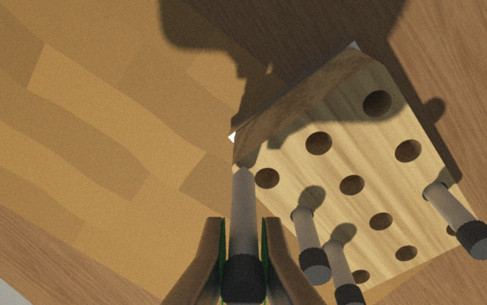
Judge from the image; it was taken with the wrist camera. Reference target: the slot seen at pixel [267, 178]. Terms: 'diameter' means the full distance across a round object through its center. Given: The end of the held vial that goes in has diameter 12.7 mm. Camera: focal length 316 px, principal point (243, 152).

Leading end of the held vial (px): (243, 168)
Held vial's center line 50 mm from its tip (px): (243, 225)
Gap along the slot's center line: 1.8 mm
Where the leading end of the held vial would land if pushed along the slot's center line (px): (243, 167)
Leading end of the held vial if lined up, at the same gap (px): (267, 180)

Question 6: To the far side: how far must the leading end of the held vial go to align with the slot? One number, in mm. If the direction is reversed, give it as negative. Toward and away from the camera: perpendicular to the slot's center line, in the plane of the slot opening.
+9.2

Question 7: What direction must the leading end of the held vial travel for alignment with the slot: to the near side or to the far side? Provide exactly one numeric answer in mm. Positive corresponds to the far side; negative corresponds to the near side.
+9.2
